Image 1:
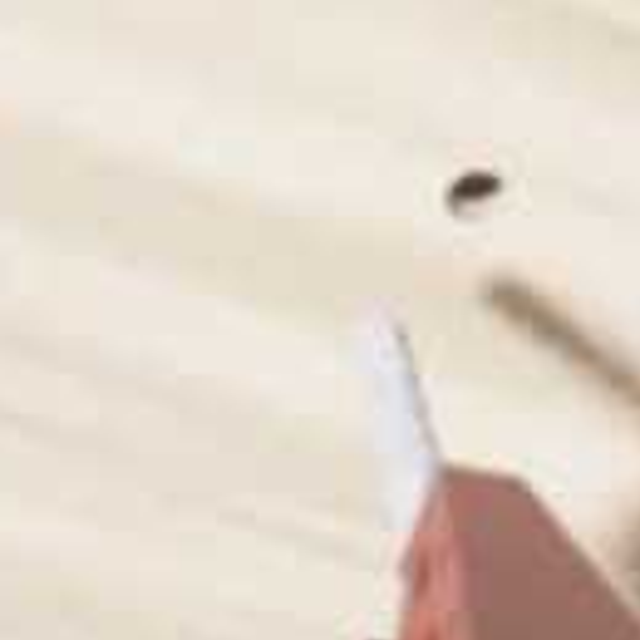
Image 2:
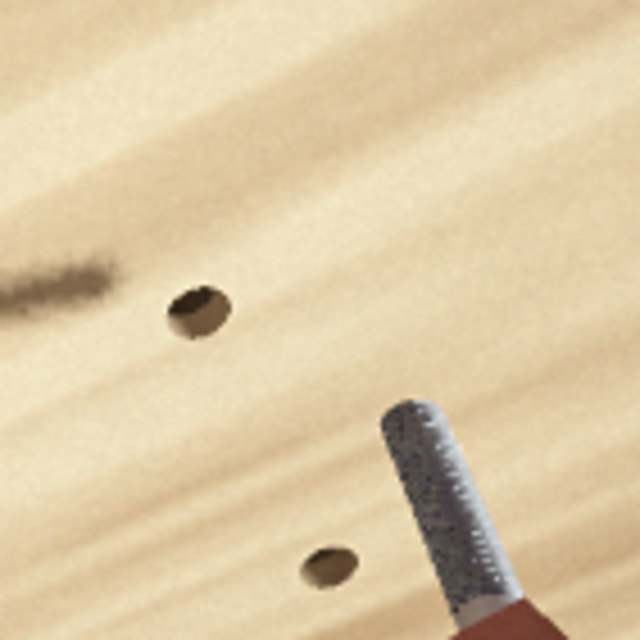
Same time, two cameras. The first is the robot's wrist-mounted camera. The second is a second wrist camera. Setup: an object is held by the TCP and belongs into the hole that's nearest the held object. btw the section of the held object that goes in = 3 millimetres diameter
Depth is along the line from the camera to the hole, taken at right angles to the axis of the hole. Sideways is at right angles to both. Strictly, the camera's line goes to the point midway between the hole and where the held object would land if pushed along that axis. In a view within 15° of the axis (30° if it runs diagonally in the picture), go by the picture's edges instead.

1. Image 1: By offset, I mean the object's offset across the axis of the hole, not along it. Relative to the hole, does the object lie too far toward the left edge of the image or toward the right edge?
It lies too far toward the left edge.

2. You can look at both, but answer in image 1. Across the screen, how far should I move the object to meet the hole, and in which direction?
5.7 mm to the right

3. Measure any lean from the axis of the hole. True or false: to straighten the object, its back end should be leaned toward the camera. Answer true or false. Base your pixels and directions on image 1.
true

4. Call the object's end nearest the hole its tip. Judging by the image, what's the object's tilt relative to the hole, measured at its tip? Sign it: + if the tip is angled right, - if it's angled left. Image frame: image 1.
-8.8°

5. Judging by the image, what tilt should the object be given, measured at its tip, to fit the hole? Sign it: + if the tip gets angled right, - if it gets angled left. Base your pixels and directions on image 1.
8.8°

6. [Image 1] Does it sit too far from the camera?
No.

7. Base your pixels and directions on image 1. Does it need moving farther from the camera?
Yes.

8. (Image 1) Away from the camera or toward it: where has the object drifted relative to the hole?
Toward it
